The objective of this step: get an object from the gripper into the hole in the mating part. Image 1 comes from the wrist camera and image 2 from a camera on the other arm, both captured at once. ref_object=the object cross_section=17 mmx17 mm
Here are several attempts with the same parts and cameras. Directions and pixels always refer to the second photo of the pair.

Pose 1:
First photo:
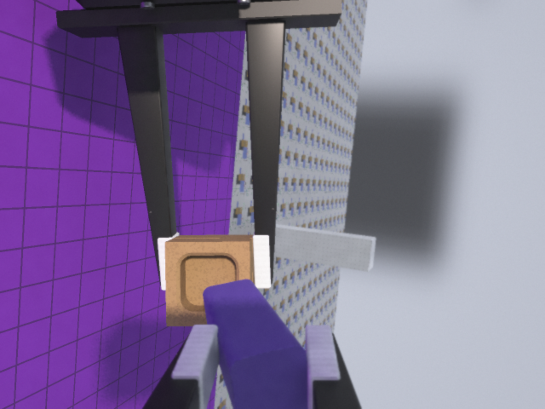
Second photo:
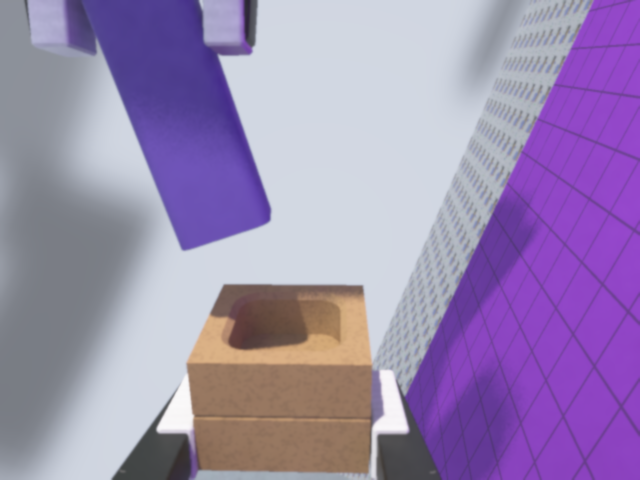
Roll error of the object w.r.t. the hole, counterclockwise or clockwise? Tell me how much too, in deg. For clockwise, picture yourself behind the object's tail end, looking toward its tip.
counterclockwise, 7.3°
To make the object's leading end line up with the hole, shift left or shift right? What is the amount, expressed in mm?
right, 10.2 mm
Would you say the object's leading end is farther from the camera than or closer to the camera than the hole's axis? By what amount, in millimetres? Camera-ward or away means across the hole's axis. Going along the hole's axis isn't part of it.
farther, 5.5 mm
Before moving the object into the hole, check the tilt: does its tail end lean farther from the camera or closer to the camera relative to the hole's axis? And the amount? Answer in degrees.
farther, 7.4°
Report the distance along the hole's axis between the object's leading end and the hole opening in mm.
17.3 mm

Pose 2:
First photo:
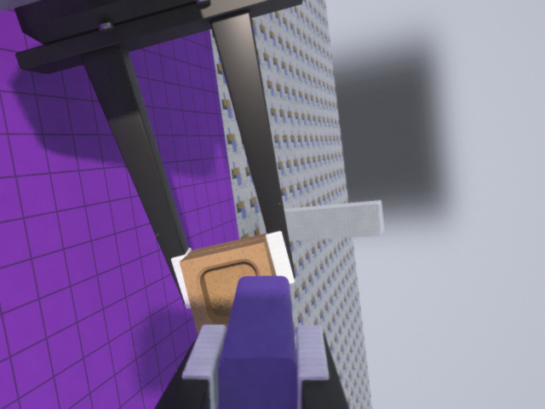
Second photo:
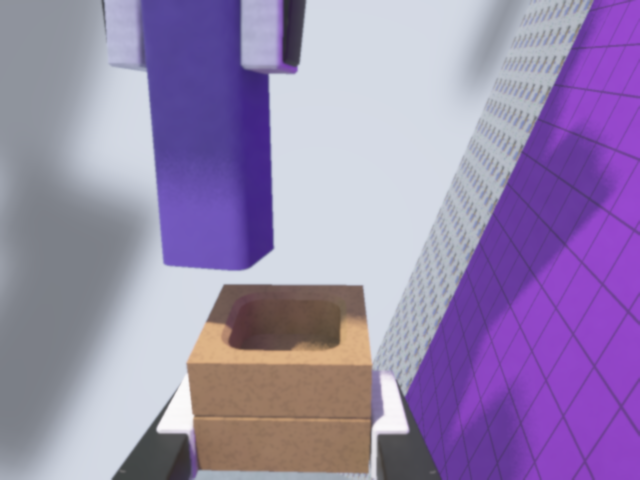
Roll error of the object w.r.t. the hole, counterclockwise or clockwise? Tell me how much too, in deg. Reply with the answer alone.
clockwise, 12.6°
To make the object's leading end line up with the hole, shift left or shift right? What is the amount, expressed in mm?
right, 11.9 mm
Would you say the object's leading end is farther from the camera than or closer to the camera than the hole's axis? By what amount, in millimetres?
farther, 3.2 mm
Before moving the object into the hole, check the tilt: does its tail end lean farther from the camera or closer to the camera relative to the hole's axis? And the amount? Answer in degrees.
farther, 5.6°
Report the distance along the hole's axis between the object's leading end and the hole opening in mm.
12.7 mm
